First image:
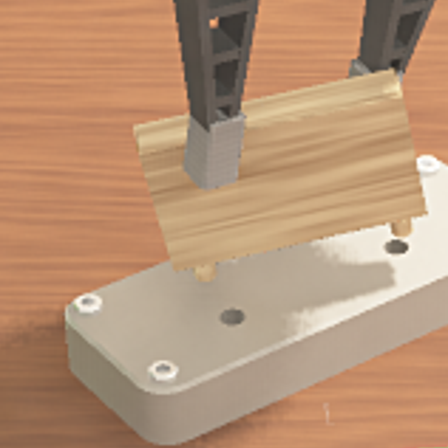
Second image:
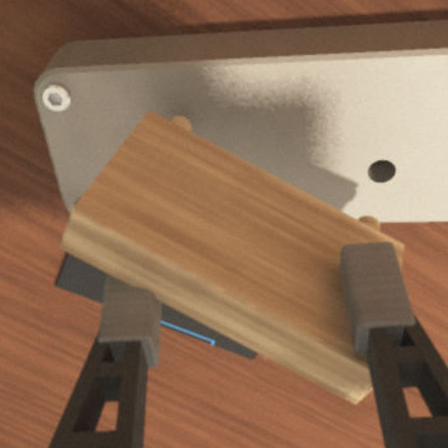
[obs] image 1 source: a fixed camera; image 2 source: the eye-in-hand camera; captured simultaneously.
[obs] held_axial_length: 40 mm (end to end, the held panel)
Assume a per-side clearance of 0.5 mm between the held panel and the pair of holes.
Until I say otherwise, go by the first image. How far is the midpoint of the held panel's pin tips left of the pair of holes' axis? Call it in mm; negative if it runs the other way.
+2

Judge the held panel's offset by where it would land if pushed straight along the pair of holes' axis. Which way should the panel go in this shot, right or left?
It should go right.

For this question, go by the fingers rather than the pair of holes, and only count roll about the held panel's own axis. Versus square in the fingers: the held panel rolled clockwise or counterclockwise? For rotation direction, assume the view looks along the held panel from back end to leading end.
Clockwise

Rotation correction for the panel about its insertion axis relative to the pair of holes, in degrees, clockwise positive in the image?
-27.6

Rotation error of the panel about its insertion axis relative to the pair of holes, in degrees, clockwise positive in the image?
+27.6

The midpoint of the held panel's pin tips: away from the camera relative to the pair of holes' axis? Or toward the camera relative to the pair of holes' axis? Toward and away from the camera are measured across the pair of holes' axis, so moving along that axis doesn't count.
Away

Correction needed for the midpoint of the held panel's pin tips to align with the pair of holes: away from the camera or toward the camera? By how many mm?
Toward, 3 mm

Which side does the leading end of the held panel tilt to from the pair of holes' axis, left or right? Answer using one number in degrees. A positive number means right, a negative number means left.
+9.4

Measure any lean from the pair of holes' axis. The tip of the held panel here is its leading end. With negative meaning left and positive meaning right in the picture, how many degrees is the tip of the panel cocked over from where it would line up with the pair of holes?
9.4°

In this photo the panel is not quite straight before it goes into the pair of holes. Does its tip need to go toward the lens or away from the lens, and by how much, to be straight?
Toward the lens, 5.9°

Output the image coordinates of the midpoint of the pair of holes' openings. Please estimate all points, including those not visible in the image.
(315, 281)

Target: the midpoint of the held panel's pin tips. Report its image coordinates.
(305, 254)

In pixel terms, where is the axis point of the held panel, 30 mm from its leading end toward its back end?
(277, 147)

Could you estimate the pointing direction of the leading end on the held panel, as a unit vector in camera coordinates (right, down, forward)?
[0.09, 0.66, 0.75]

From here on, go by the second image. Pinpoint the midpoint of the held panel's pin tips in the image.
(274, 173)

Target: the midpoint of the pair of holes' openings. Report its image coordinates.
(277, 173)

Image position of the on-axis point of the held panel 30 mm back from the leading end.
(234, 270)

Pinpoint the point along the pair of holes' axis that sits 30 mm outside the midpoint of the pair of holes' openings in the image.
(272, 268)

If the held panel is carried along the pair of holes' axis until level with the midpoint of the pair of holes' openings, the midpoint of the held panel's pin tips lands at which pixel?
(275, 160)

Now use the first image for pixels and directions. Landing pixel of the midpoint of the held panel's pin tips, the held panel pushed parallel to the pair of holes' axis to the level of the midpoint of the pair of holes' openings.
(305, 274)

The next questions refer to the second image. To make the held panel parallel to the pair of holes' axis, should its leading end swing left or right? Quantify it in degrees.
Left, 11.1°

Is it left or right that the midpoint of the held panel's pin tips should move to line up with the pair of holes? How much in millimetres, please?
0 mm
